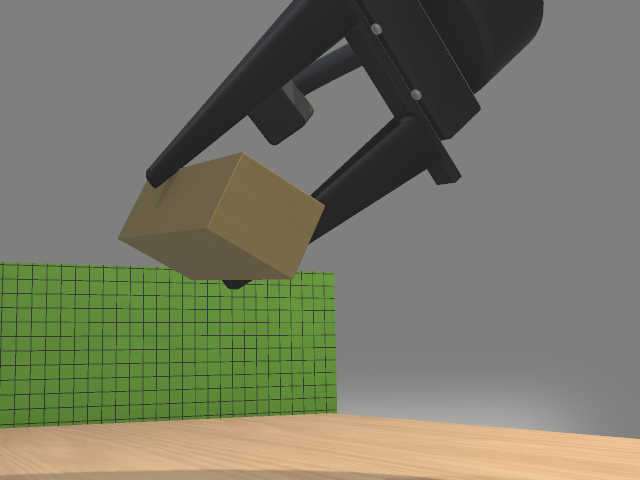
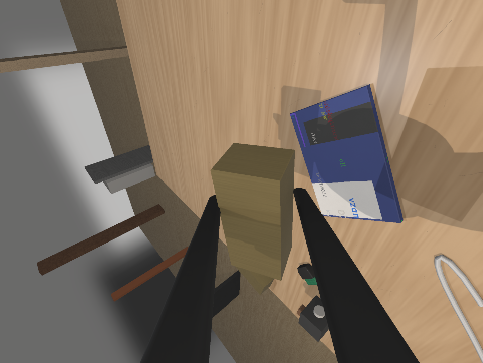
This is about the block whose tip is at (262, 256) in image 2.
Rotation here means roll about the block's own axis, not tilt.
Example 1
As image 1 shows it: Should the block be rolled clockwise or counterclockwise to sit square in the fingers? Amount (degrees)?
23° clockwise
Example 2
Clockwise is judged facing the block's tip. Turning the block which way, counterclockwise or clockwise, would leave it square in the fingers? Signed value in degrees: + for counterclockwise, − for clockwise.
-23
